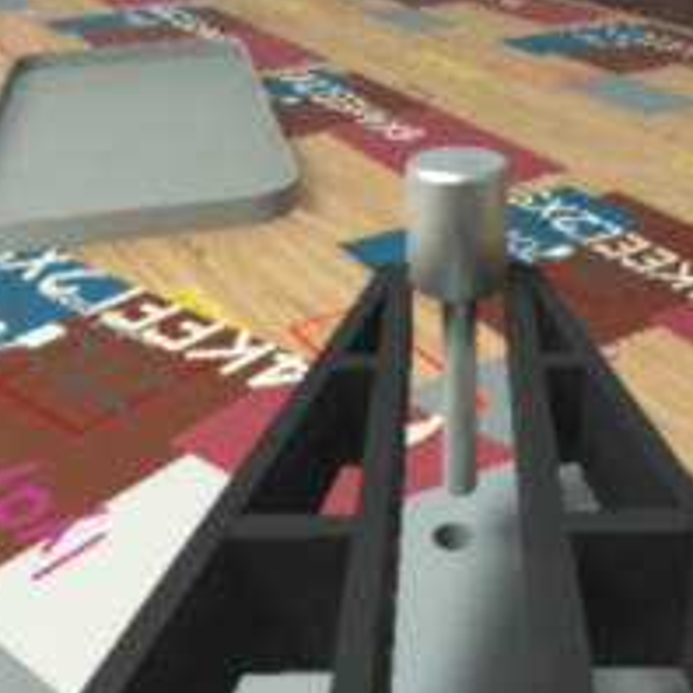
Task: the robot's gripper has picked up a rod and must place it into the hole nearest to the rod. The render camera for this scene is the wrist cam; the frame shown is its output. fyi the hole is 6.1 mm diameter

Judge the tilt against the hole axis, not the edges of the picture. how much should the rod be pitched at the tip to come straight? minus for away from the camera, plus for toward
-2°
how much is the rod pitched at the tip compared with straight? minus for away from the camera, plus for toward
+2°
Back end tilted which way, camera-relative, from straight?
Away from the camera.
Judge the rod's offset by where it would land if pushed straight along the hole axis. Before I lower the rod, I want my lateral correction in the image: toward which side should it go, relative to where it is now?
The left.
